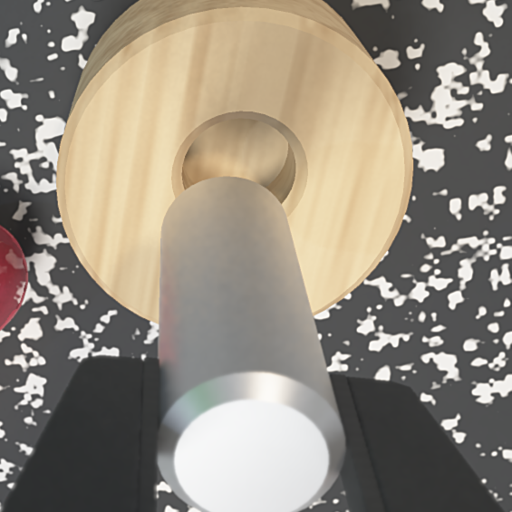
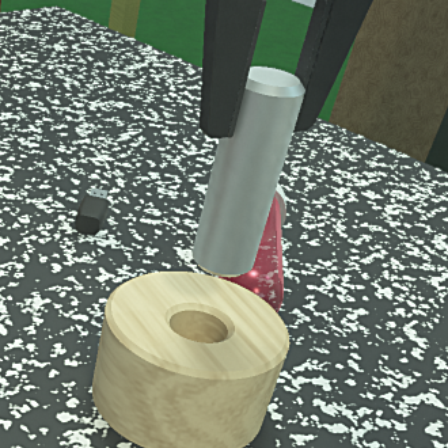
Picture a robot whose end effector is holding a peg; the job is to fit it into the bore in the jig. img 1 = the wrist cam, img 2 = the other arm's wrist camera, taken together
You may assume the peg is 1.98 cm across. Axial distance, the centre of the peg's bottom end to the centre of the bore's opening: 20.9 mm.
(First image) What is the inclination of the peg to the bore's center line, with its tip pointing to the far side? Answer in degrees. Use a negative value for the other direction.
0

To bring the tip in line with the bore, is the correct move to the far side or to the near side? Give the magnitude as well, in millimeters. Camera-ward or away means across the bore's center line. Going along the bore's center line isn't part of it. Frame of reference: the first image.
0.3 mm to the near side

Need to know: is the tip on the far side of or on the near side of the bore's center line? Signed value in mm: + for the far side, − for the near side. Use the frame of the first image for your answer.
+0.3
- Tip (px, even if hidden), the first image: (223, 230)
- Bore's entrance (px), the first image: (239, 176)
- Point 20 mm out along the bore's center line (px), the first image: (246, 222)
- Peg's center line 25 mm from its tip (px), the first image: (232, 306)
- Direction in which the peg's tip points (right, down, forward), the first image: [0.11, -0.48, 0.87]
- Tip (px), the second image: (221, 264)
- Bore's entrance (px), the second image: (199, 322)
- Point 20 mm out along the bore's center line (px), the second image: (213, 270)
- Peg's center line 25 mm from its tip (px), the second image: (240, 191)
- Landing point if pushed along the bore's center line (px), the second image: (206, 318)
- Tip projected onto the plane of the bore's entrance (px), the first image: (218, 181)
